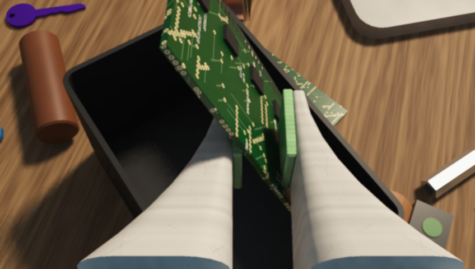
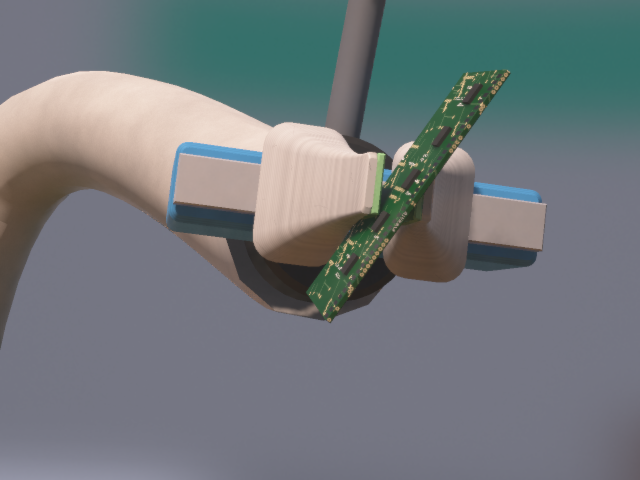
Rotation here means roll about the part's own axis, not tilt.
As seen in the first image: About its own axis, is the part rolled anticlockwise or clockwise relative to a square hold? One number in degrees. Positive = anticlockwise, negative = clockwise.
28
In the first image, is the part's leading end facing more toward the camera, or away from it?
Away
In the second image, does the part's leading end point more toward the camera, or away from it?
Toward
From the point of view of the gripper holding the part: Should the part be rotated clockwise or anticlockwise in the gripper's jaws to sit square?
Clockwise
